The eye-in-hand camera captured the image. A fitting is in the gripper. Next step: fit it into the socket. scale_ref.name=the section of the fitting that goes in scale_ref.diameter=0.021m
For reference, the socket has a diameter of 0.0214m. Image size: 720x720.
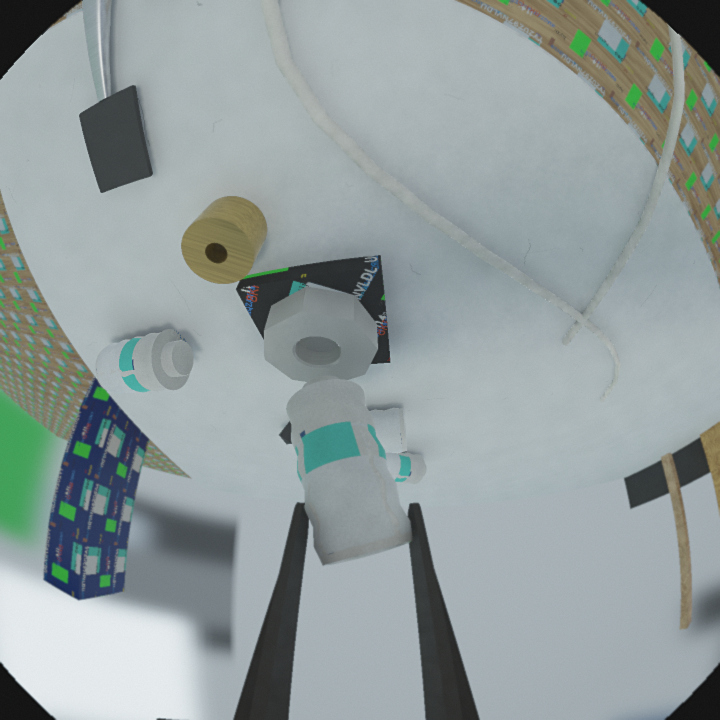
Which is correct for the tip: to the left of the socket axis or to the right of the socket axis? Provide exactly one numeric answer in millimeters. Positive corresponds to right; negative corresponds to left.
3.7
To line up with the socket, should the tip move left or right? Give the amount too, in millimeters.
3.7 mm left
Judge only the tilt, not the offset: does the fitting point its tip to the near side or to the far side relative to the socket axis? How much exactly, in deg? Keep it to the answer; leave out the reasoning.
7 degrees to the far side
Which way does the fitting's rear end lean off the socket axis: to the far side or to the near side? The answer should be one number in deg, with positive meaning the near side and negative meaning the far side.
7
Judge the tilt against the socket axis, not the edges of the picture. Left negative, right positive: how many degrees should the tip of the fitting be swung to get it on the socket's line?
15°
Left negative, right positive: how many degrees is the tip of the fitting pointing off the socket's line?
-15°
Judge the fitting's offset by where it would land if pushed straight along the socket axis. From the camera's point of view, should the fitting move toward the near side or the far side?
Toward the near side.
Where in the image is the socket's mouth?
[317, 353]
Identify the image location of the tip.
[322, 389]
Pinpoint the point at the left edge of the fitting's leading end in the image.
[301, 391]
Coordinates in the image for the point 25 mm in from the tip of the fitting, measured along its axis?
[334, 435]
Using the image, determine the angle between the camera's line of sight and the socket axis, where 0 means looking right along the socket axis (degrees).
52
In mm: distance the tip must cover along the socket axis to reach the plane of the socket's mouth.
11.5 mm
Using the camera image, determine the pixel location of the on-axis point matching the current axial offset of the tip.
[315, 374]
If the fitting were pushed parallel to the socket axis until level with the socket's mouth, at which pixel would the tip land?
[323, 369]
